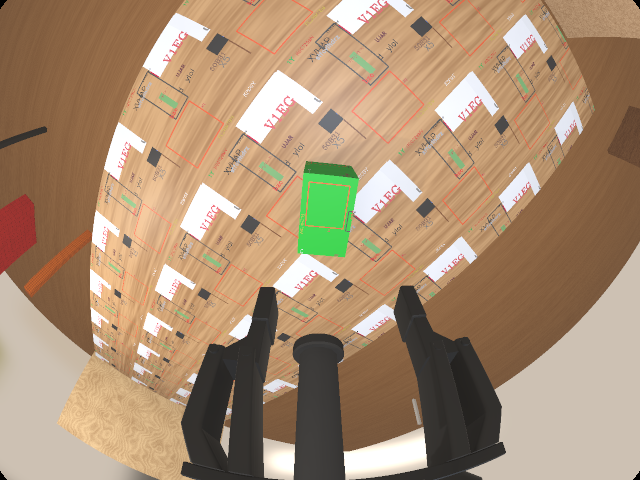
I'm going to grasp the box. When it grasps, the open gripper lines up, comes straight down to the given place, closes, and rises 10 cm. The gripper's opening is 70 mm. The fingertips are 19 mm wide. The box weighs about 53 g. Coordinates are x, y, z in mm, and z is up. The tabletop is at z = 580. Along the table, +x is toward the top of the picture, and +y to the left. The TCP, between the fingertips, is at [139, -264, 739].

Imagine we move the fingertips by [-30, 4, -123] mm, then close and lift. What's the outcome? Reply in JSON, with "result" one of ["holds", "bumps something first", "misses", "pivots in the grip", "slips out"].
{"result": "holds"}
